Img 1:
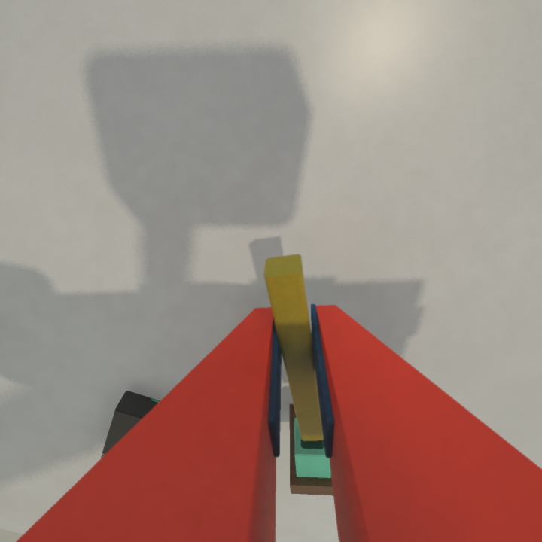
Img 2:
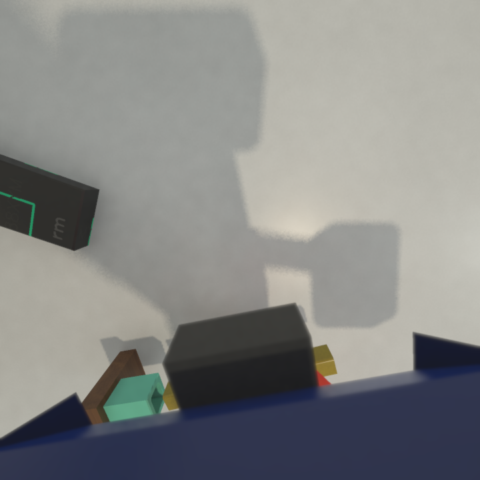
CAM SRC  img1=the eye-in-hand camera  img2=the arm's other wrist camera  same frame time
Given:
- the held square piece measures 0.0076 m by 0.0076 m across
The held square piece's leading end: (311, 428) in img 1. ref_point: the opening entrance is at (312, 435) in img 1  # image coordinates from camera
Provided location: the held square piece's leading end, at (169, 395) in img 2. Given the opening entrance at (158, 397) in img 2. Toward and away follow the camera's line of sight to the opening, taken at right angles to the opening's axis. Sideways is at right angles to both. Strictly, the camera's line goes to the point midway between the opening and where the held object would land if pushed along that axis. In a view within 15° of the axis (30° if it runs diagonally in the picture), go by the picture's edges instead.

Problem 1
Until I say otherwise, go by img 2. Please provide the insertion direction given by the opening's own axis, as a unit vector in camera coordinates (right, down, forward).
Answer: [-0.98, 0.20, 0.07]

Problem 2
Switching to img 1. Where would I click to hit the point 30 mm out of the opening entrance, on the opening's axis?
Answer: (311, 382)

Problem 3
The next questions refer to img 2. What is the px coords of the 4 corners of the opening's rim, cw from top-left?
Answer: (158, 380), (164, 396), (157, 415), (150, 399)

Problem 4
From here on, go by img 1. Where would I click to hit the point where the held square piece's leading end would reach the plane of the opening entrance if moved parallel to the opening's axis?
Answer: (311, 435)

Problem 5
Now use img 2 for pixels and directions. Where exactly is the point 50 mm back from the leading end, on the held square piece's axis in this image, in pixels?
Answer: (291, 367)

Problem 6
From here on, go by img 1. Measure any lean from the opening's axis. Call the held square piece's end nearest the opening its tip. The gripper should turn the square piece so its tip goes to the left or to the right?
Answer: So the tip goes to the left.

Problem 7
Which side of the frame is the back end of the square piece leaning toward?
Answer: Left

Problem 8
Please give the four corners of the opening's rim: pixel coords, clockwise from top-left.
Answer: (300, 423), (322, 423), (325, 448), (300, 448)

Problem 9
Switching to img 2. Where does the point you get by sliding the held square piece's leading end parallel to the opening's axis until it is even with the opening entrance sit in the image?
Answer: (158, 397)

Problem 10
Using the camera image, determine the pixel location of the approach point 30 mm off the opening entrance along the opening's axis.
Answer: (231, 386)

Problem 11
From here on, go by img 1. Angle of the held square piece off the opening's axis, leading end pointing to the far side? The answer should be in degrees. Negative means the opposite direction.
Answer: 1

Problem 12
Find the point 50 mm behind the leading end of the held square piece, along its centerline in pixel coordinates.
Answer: (292, 319)
